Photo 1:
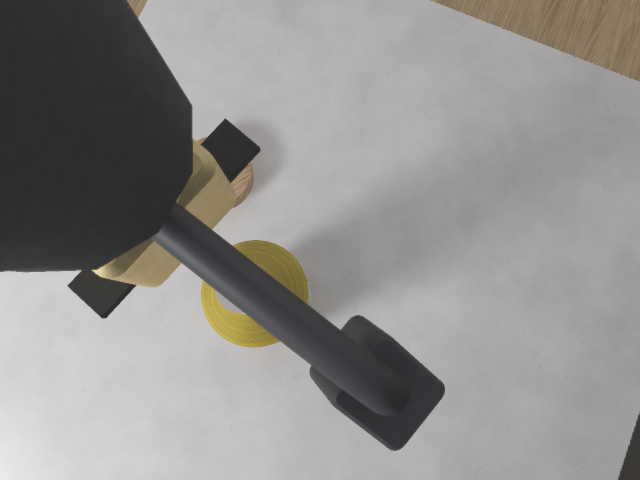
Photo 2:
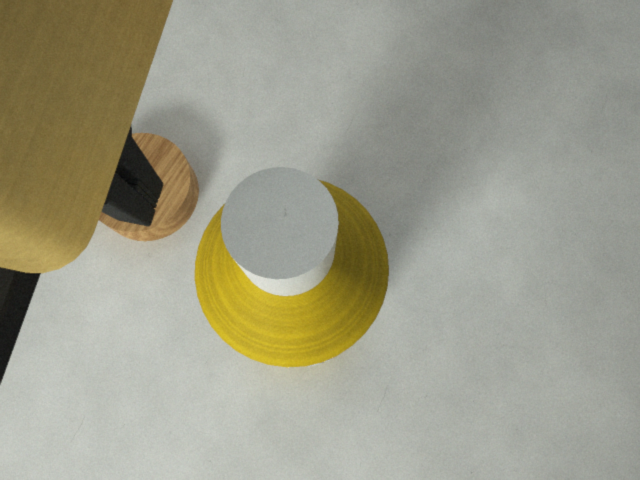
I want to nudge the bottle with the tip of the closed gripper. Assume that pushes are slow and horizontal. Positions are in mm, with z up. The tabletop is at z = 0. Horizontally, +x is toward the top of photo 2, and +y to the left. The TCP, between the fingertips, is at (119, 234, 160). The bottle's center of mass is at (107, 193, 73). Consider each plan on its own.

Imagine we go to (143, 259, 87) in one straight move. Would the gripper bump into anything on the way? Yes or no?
No

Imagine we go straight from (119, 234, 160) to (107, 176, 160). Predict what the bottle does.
It starts to tip over.

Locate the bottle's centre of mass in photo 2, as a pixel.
(298, 290)

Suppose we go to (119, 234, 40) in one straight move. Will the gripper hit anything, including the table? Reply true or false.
true

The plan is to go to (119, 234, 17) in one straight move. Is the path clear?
No

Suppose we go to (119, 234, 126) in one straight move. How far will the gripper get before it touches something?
All the way

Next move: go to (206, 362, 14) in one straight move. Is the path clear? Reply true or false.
true
